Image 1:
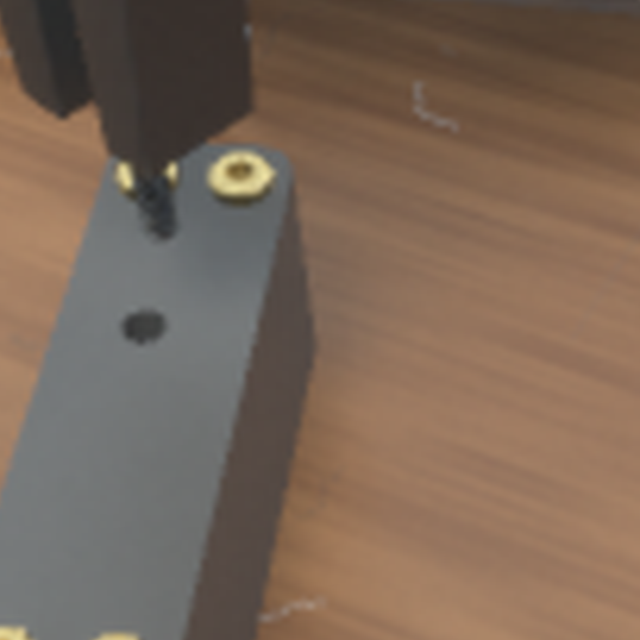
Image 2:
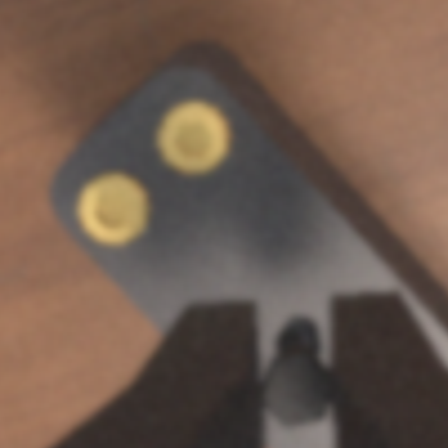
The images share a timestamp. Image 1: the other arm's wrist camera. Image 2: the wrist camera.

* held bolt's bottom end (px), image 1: [161, 230]
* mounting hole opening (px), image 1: [144, 327]
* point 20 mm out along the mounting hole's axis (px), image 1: [101, 143]
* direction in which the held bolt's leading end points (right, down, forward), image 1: [0.00, 0.61, 0.79]
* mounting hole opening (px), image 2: [298, 345]
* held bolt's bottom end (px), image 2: [301, 333]
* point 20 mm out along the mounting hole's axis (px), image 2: [294, 415]
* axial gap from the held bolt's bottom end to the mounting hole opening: 9.1 mm
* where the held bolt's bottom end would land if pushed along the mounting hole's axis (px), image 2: [302, 305]
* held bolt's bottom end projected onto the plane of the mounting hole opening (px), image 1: [177, 309]
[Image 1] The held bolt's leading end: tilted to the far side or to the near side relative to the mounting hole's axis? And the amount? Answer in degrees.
0°
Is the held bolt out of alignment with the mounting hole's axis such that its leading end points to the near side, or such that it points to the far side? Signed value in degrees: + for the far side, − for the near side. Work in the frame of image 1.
0
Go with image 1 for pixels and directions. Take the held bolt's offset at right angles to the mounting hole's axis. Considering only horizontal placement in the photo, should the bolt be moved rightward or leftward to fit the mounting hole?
It should be moved leftward.
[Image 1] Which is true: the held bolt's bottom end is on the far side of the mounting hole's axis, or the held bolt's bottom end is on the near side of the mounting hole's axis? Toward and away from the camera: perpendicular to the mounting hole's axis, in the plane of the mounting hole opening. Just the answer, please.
far side
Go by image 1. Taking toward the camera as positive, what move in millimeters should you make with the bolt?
1.3 mm
